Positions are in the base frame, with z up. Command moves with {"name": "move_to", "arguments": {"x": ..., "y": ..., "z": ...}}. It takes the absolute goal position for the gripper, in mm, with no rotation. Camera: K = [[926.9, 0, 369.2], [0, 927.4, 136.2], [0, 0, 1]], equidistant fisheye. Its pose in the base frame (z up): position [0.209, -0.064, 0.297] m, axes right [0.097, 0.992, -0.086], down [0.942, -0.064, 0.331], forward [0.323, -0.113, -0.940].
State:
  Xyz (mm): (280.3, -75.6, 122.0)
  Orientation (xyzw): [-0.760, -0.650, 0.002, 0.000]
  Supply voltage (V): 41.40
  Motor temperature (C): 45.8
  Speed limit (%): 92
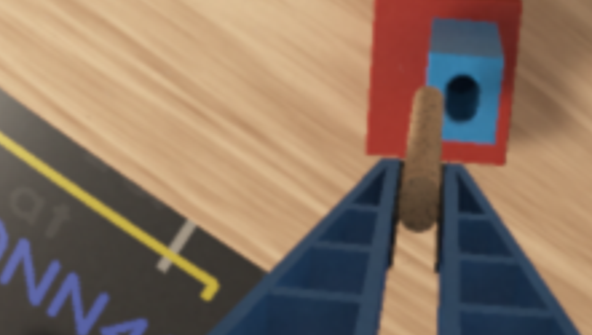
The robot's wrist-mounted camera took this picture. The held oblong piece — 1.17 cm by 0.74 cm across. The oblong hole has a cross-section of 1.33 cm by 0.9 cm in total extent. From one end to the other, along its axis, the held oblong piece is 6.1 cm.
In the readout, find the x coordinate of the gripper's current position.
280.3 mm
